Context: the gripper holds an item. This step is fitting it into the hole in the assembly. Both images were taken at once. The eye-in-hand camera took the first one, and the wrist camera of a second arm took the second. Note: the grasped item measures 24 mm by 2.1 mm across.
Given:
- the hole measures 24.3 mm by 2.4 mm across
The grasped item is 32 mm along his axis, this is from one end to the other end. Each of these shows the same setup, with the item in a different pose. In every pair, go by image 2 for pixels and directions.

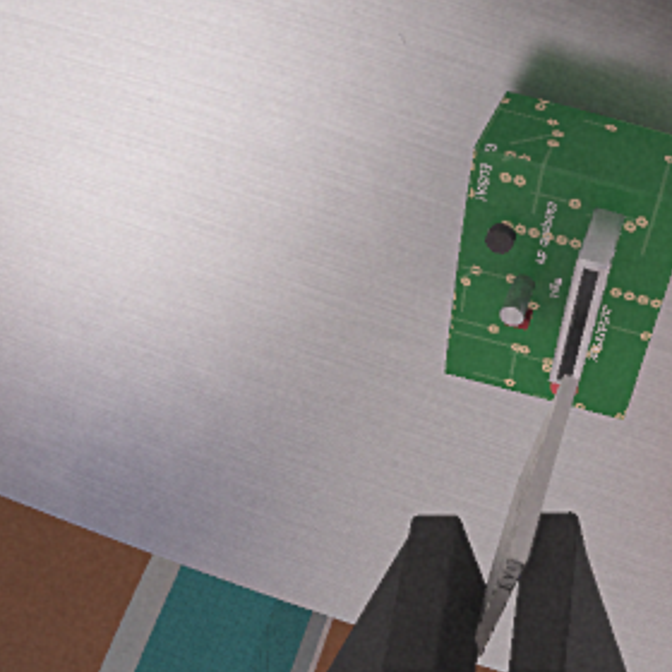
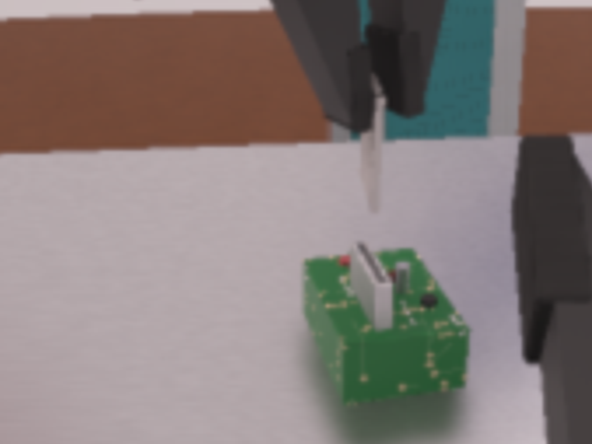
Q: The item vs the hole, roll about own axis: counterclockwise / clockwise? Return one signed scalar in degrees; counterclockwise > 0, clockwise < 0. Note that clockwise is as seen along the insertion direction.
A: -7.6
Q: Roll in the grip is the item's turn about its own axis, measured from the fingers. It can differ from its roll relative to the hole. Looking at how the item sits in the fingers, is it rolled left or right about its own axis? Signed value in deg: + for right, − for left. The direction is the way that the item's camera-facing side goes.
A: -25.5
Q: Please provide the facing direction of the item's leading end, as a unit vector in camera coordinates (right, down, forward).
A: [-0.05, 0.92, 0.39]

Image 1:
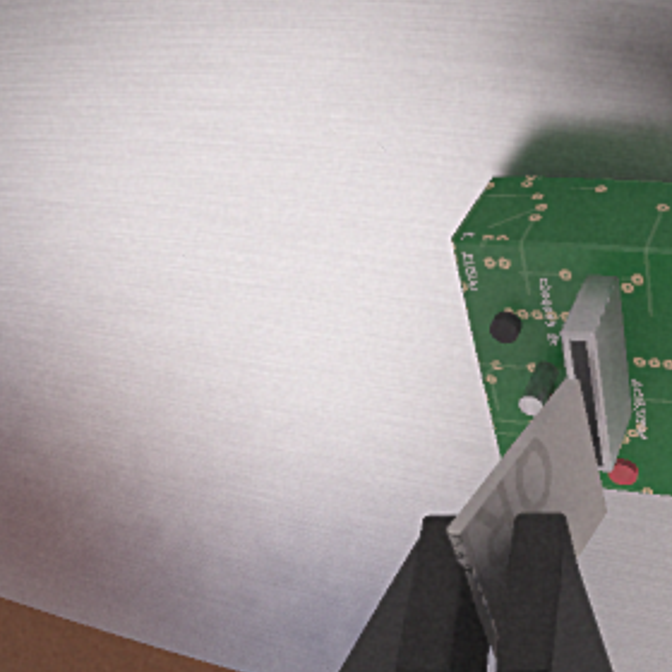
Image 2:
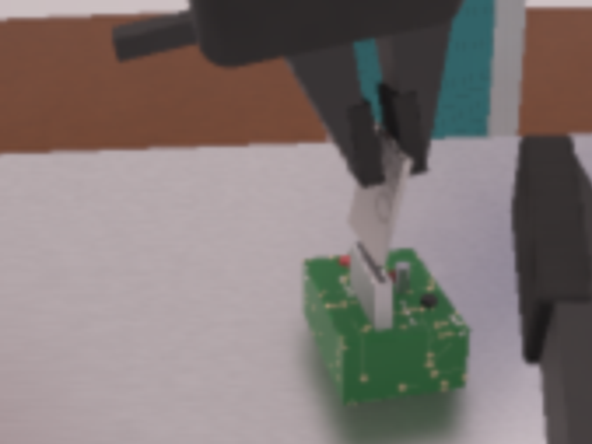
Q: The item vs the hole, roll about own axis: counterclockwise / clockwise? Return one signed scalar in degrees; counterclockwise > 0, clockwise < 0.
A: 6.1
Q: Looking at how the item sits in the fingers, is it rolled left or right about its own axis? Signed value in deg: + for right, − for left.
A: 4.2
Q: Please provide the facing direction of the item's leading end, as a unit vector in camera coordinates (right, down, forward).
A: [-0.23, 0.90, 0.37]

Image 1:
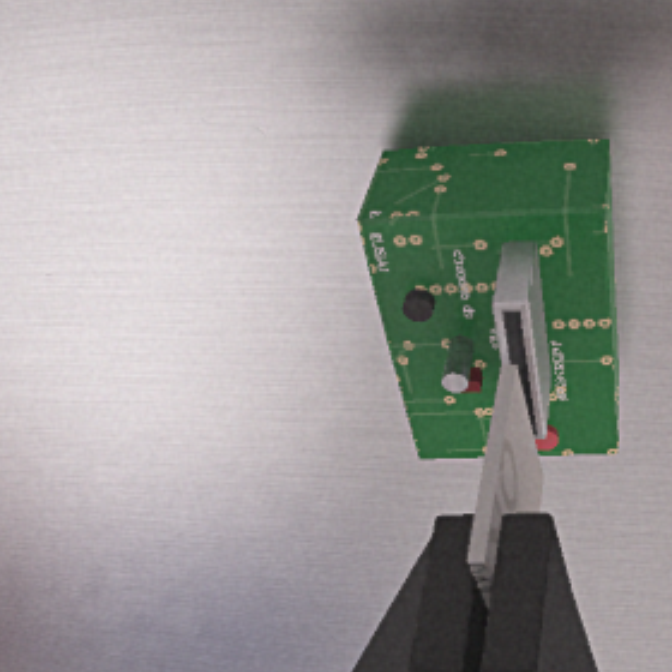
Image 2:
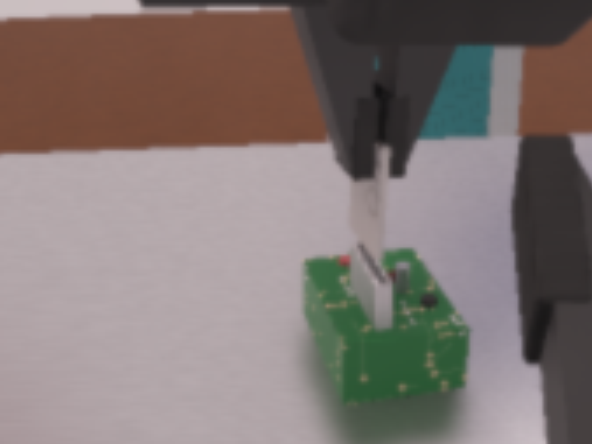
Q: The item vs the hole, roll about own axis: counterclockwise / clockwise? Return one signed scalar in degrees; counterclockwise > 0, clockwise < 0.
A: 3.4
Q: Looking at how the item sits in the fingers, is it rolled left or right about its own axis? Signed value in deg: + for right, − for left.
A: 0.0
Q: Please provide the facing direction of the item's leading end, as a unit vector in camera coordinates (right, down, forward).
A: [-0.07, 0.95, 0.31]

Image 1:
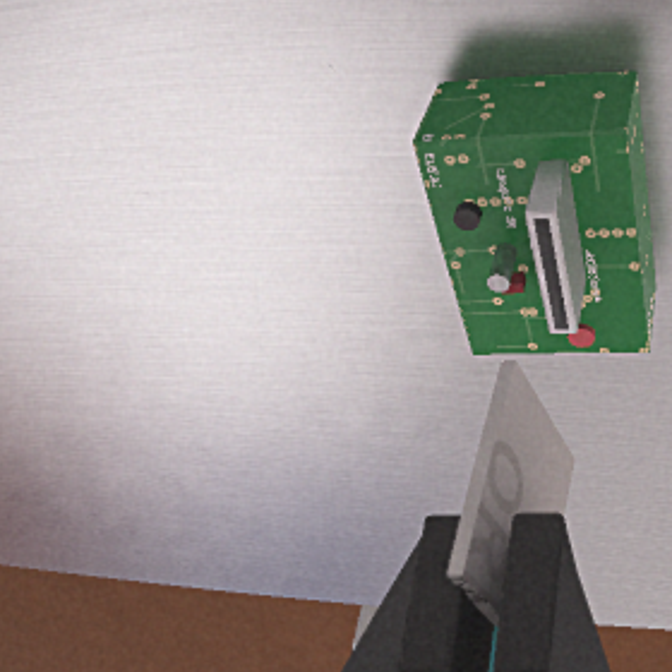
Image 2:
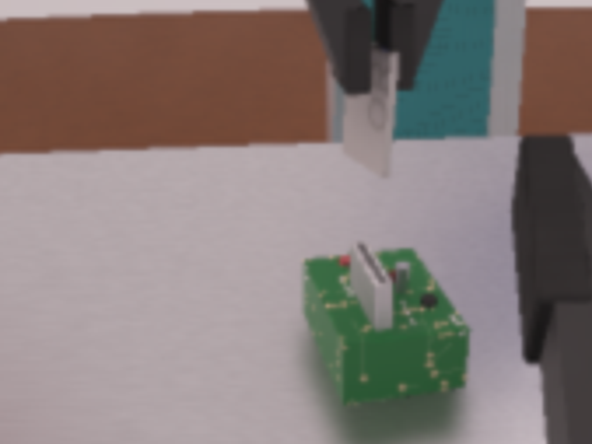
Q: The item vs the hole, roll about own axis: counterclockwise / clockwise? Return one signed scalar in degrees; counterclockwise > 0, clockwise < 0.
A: 10.9
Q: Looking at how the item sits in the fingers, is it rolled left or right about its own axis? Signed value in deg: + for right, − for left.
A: 11.2
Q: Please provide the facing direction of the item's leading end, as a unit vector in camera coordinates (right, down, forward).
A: [-0.07, 0.96, 0.26]

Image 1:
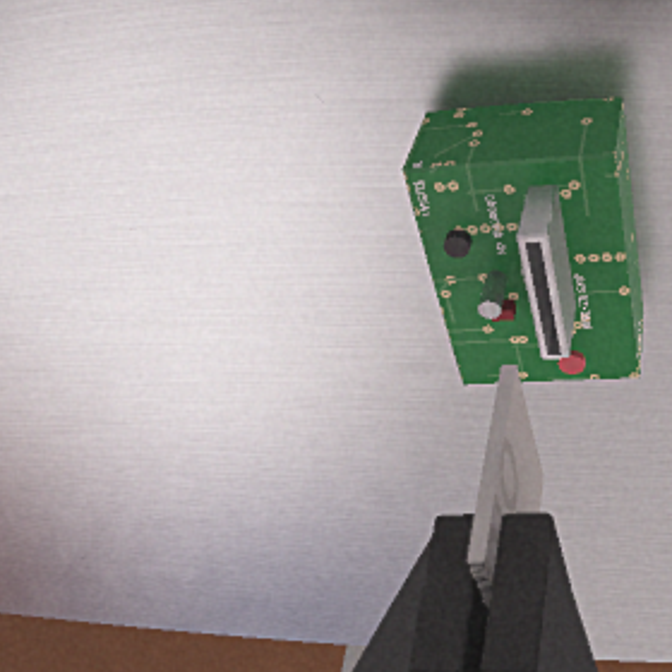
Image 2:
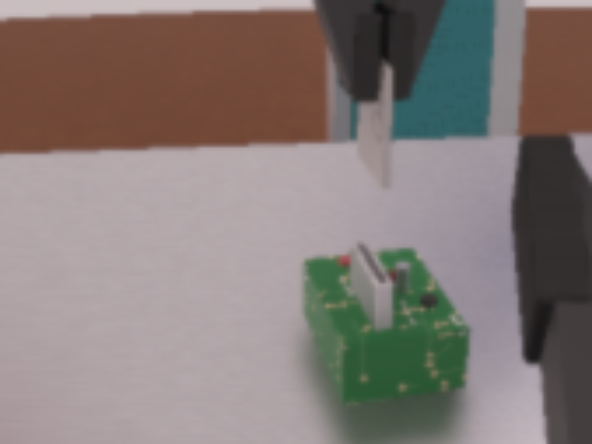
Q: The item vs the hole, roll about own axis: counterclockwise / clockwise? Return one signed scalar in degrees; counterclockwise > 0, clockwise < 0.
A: 0.0
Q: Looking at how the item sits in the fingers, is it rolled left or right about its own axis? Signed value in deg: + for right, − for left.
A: 0.0
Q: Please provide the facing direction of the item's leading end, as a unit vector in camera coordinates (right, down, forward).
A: [-0.03, 0.94, 0.35]
